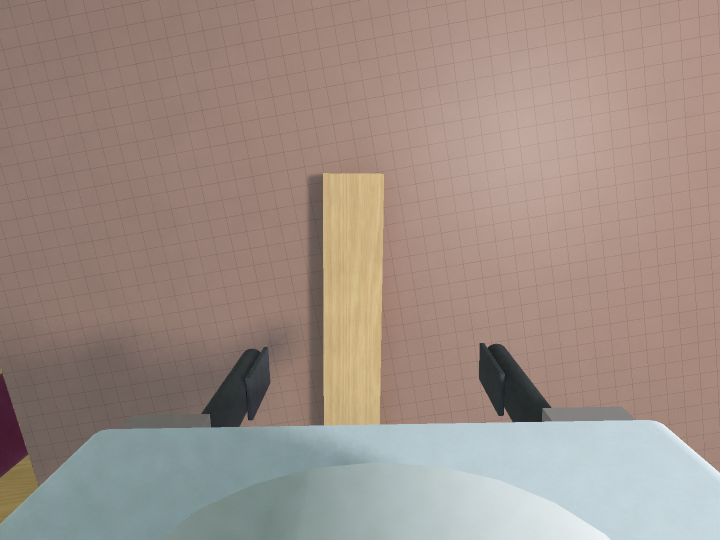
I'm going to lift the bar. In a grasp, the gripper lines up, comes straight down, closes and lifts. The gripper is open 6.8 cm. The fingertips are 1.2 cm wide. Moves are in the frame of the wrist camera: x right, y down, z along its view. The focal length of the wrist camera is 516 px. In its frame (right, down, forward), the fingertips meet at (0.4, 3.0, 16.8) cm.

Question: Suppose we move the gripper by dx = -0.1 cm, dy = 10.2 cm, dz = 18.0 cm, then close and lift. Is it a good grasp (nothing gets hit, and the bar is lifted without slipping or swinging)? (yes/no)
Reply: yes

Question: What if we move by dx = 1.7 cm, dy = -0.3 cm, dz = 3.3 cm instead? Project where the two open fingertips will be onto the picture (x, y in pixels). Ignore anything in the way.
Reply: (327, 341) and (503, 337)

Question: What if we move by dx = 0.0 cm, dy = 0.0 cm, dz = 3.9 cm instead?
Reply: (286, 347) and (456, 343)
